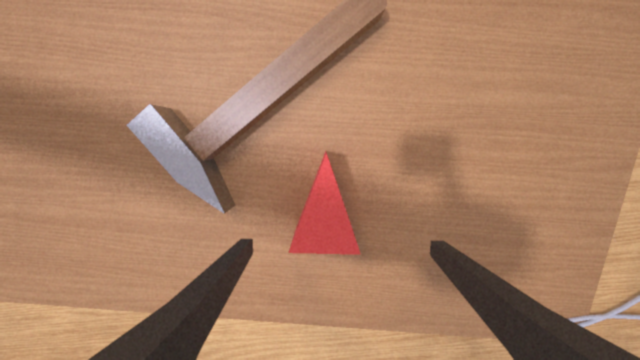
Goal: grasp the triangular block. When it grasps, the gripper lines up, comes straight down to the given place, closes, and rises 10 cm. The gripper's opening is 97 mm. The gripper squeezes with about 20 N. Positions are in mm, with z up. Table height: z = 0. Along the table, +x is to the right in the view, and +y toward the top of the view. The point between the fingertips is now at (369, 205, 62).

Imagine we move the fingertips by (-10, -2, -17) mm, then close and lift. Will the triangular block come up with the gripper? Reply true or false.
false

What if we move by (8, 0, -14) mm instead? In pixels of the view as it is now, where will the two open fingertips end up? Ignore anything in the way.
(272, 235) and (432, 236)

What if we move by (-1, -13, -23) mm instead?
(262, 247) and (410, 249)

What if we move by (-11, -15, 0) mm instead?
(235, 270) and (408, 272)

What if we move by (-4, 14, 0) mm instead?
(245, 221) and (425, 223)
